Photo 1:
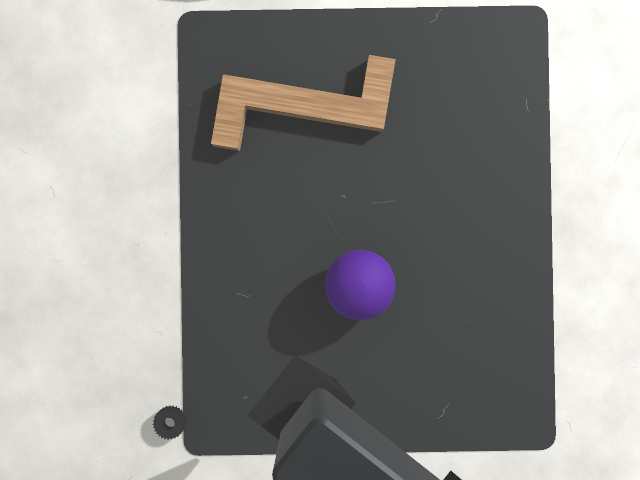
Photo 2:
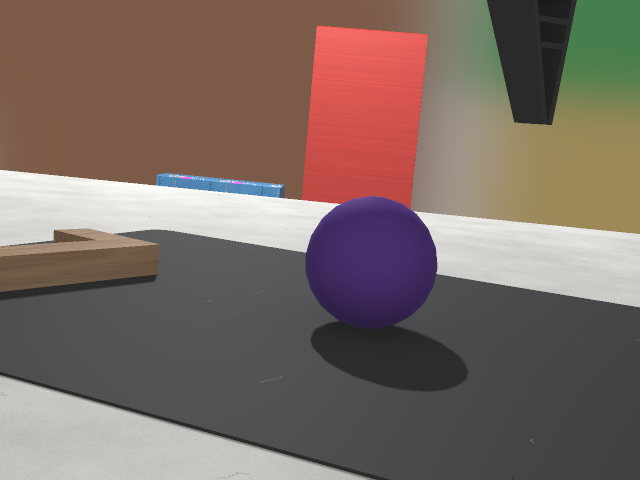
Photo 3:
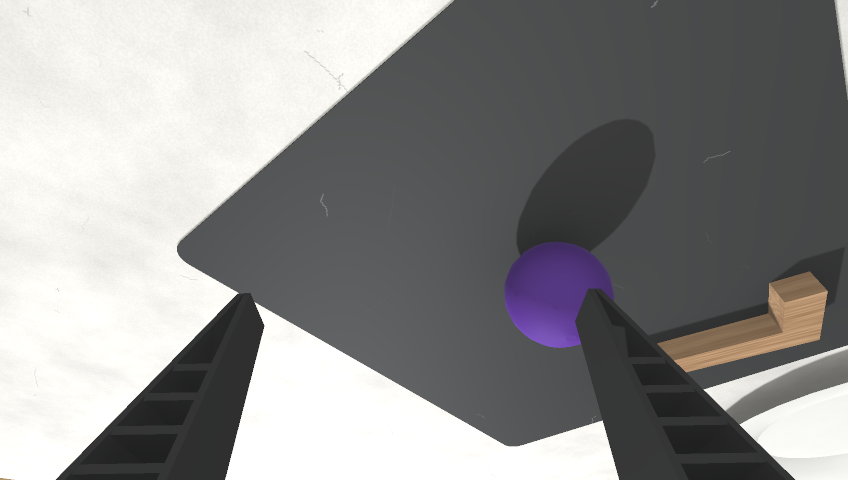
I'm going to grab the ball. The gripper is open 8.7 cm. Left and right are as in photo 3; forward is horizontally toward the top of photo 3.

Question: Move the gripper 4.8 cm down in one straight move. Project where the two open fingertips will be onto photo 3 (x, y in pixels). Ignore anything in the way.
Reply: [294, 201] and [542, 198]

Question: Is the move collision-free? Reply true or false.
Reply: true
